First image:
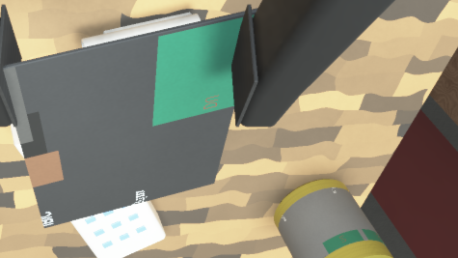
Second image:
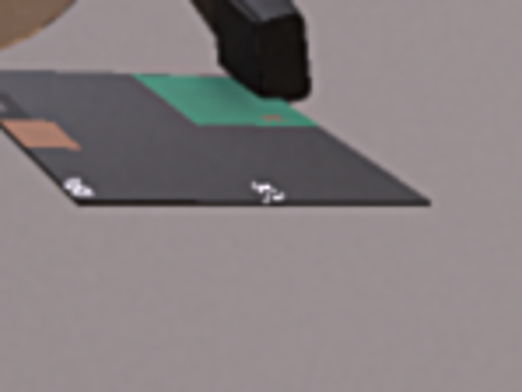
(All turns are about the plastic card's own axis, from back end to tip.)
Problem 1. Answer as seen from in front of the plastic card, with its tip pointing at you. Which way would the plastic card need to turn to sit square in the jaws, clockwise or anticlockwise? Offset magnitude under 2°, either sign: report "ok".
anticlockwise

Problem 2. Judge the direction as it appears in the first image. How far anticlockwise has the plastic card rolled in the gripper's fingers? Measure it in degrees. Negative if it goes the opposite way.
+16

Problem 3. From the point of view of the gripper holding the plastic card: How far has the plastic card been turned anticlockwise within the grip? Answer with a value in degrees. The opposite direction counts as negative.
+16
